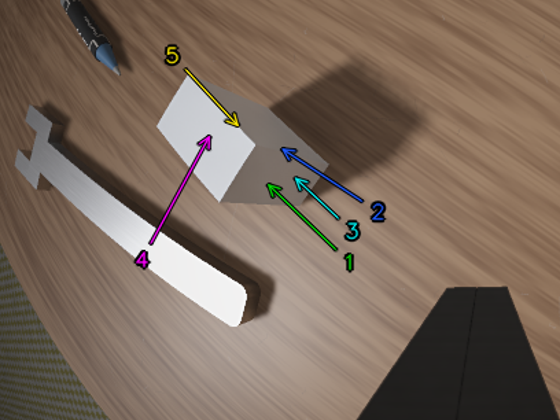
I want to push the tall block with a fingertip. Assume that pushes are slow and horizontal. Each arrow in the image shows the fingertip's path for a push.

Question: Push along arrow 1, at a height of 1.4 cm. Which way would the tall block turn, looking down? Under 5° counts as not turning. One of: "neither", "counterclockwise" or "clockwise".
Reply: clockwise
